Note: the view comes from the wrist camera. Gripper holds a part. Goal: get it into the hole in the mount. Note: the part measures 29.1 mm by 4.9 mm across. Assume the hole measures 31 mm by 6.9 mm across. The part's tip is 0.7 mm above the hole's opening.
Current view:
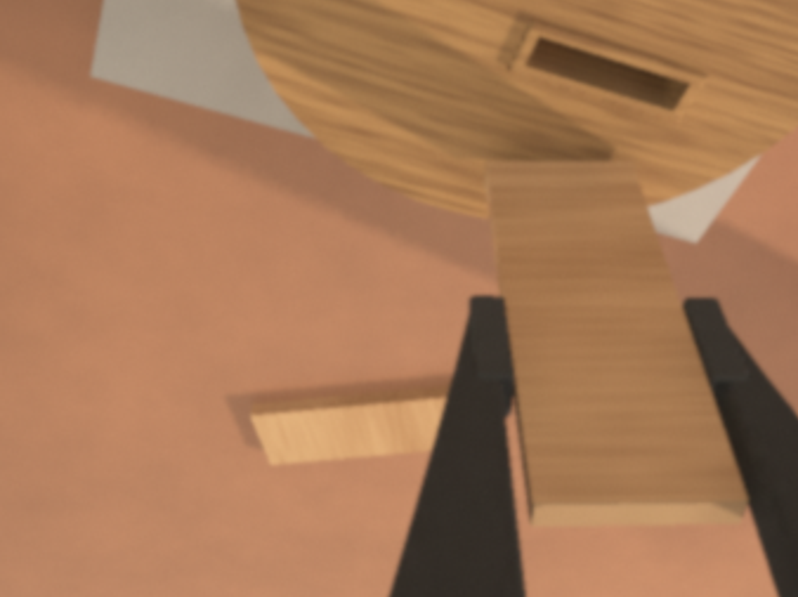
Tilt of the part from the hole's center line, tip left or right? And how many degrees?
Left, 3 deg
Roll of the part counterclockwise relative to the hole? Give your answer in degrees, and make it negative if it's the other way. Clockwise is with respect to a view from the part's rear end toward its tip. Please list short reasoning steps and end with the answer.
Across its tip, its midline runs from (485, 170) to (630, 170)
Matched to the hole, that would run from (490, 151) to (623, 189)
So it's rolled about 19° counterclockwise
=> 19
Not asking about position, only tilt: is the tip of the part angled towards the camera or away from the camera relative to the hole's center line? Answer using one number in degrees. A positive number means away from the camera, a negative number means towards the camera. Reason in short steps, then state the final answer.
Tip at (557, 170)
50 mm back along its center line: (599, 349)
If it were straight, that would be at (588, 367)
The difference has a component of 15.5 px towards the camera
At about 4.0 px/mm, that's 15.5 / 4.0 = 3.9 mm
Its rear end leans asin(3.9 / 50) = 4° that way, so its tip points away from the camera
=> 4
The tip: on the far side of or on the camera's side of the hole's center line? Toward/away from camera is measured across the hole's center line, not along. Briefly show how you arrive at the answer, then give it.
Tip at (557, 170), hole at (608, 75)
Gap along the axis ≈ 0.7 mm
Pushed straight in, it lands at (557, 168)
Its miss has a component of 81.5 px away from the camera
Scale that way ≈ 4.09 px/mm
Offset = 81.5 / 4.09 = 19.9 mm
=> Far side
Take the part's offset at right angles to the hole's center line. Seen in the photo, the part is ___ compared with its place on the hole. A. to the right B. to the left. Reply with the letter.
B
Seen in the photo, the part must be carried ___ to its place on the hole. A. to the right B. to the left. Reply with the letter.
A
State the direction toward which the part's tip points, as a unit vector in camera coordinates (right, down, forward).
[-0.03, -0.58, 0.81]
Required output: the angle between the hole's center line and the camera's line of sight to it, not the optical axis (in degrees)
36 deg
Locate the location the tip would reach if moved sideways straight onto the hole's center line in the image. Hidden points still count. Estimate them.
(608, 77)
